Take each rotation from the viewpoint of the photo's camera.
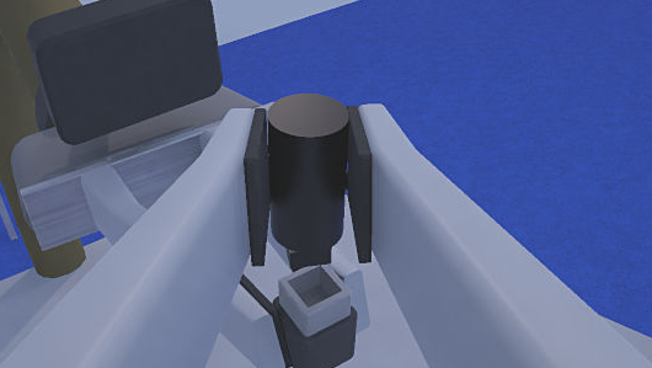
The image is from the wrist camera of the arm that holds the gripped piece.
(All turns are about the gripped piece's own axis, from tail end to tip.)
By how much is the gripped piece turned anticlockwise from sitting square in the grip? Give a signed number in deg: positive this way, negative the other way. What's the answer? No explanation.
9.5
